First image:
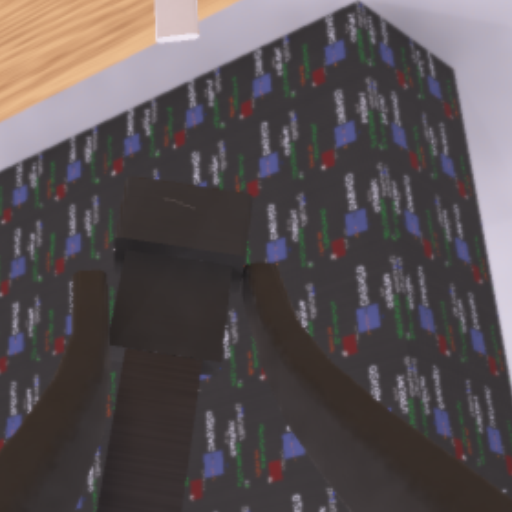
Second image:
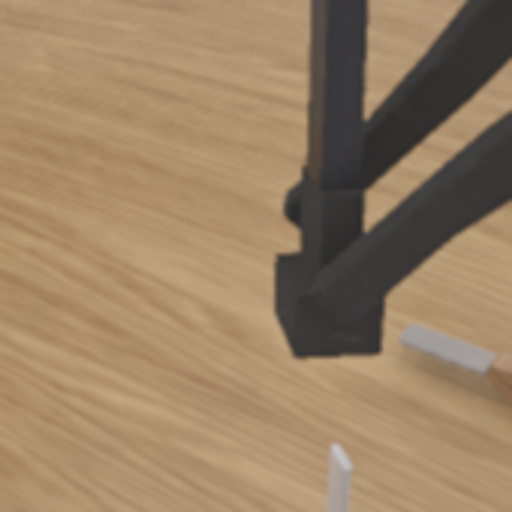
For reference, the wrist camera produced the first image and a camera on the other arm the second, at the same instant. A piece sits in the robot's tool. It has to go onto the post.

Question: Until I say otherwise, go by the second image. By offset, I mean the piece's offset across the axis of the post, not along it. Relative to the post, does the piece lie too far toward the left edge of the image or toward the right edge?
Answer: It lies too far toward the left edge.
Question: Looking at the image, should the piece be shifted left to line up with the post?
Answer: No
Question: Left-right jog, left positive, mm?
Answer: -4 mm
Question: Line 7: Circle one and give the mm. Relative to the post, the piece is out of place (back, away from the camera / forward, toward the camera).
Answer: Forward, toward the camera, 2 mm
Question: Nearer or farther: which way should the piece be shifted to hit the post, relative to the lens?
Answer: Farther
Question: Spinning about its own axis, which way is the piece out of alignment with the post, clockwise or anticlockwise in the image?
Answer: It's out clockwise.
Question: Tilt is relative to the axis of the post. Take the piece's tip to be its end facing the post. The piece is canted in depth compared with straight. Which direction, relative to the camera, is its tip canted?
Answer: Toward the camera
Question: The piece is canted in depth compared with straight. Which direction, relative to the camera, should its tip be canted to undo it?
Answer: Away from the camera
